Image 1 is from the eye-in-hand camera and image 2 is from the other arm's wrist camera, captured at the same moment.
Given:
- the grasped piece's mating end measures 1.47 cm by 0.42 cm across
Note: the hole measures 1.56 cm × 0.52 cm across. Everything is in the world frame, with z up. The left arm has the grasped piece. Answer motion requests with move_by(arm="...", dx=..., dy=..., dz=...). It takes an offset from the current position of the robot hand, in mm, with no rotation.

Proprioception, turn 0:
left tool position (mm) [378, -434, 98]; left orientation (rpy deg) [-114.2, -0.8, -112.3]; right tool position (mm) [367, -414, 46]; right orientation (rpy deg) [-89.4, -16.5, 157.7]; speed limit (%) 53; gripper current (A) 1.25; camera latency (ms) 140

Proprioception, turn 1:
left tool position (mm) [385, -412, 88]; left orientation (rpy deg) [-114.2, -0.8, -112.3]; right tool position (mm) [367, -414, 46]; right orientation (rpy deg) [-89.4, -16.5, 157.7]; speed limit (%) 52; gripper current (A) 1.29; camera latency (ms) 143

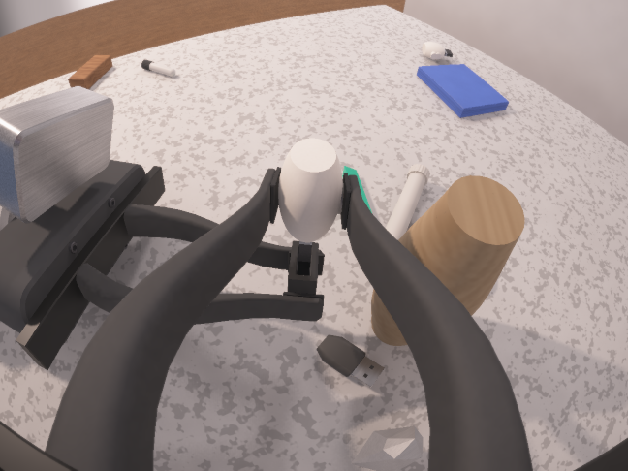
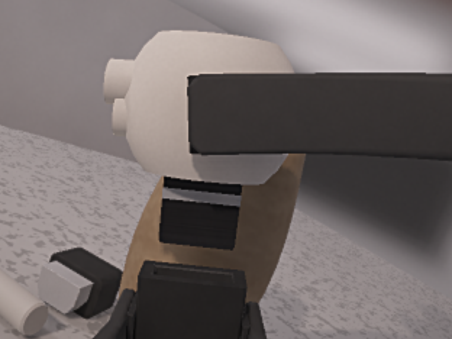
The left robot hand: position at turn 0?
[378, -434, 98]

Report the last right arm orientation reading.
[-89.4, -16.5, 157.7]

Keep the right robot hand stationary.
move_by(arm="right", dx=0, dy=0, dz=0)
